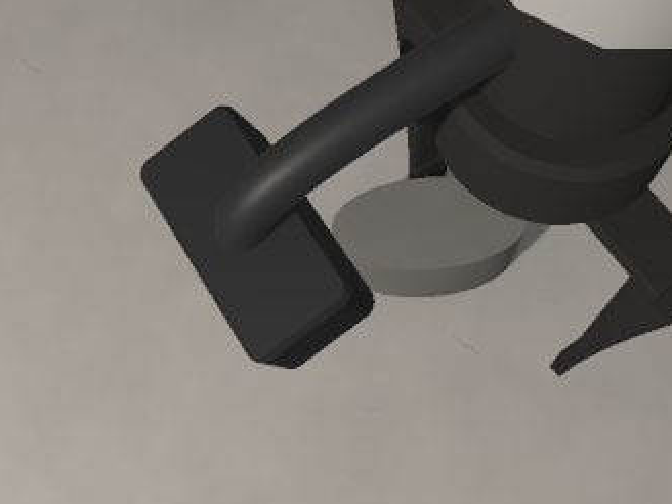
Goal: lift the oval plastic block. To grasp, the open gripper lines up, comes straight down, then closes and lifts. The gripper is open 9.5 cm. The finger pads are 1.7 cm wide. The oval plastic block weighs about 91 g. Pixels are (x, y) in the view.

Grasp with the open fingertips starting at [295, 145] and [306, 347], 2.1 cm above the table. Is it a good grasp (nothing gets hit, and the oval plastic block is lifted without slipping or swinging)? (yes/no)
no
